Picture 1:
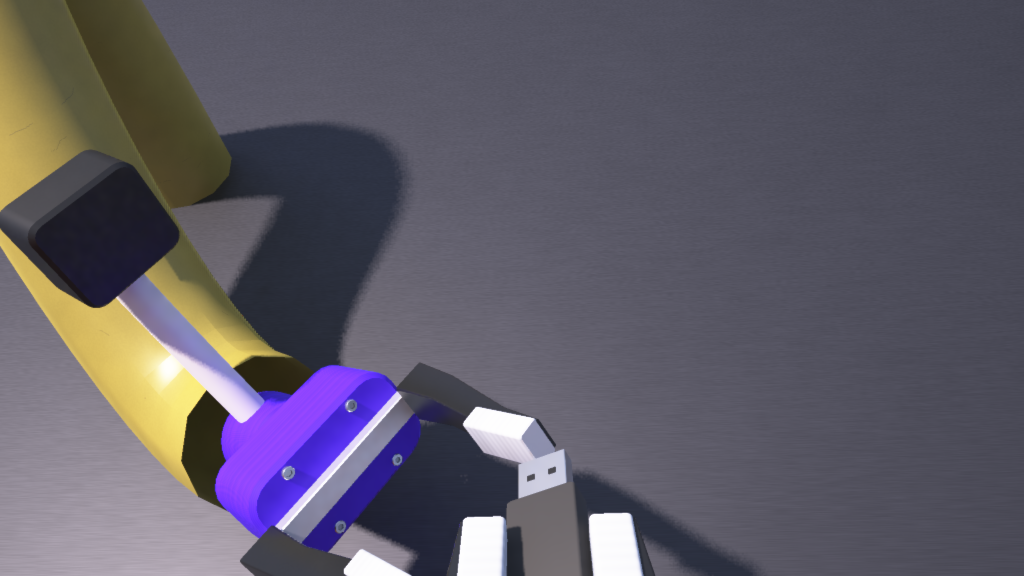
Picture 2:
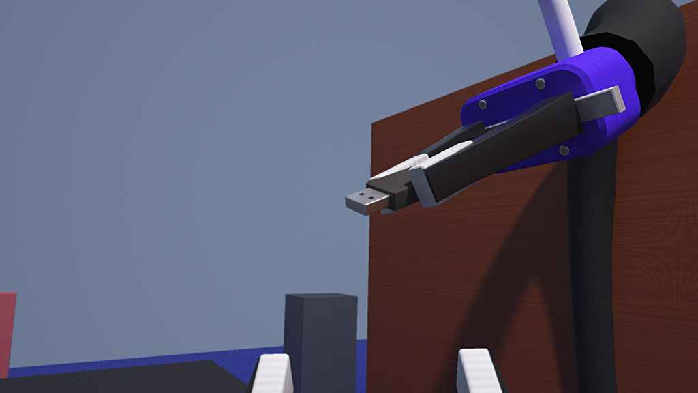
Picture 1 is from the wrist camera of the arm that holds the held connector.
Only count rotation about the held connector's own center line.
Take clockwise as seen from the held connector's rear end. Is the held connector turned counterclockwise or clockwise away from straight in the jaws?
counterclockwise

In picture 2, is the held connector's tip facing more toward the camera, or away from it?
toward

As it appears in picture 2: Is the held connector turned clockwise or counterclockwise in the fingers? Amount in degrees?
clockwise, 23 deg

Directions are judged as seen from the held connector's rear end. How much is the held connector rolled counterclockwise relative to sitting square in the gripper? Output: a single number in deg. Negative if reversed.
23

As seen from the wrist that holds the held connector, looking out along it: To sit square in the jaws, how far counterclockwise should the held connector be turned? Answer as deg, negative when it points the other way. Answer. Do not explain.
-23
